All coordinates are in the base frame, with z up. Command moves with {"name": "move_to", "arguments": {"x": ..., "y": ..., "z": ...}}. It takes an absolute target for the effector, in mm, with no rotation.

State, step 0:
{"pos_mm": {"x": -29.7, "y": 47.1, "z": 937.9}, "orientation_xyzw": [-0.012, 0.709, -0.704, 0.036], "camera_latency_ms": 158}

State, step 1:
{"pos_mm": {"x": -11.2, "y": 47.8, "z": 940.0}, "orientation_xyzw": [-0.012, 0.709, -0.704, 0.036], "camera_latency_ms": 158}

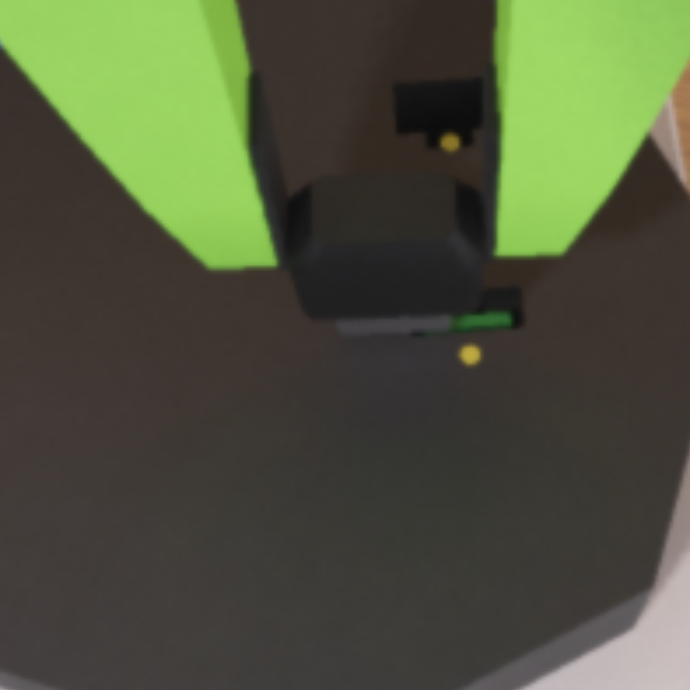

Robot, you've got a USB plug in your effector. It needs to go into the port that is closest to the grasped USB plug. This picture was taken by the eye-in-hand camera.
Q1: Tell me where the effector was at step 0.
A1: {"x": -29.7, "y": 47.1, "z": 937.9}
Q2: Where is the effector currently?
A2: {"x": -11.2, "y": 47.8, "z": 940.0}
